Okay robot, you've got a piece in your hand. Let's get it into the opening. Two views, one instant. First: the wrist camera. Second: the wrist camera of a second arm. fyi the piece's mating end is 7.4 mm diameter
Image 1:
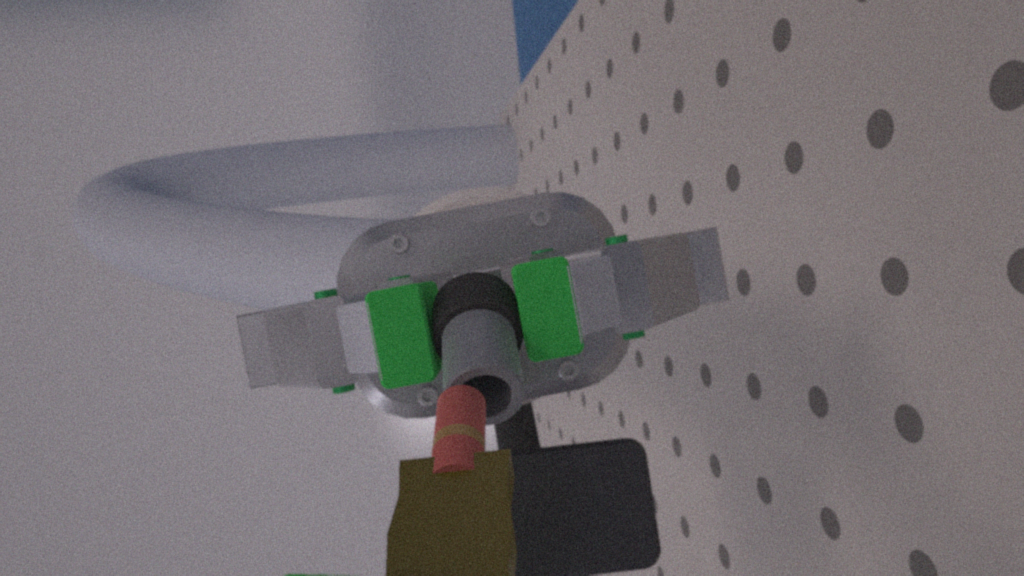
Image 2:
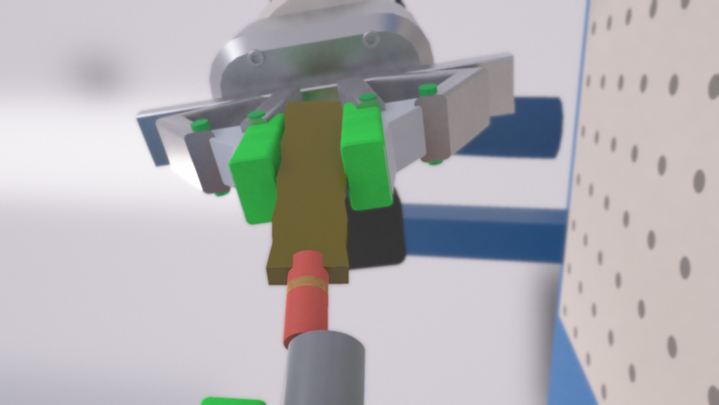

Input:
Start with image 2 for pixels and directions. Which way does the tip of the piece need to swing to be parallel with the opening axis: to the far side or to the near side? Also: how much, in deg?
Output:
3° to the far side
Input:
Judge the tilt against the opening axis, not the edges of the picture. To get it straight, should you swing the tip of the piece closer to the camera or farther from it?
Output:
farther
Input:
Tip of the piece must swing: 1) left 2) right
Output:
1
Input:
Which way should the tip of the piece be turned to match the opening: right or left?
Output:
Left
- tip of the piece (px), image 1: [461, 403]
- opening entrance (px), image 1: [484, 397]
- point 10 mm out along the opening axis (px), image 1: [489, 444]
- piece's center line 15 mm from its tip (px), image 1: [457, 475]
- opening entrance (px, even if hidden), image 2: [327, 348]
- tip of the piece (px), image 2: [305, 344]
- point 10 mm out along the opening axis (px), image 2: [331, 295]
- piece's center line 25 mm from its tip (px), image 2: [310, 231]
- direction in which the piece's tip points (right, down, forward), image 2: [0.04, 0.69, -0.72]
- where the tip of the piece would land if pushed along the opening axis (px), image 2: [305, 346]
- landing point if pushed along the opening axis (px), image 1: [461, 401]
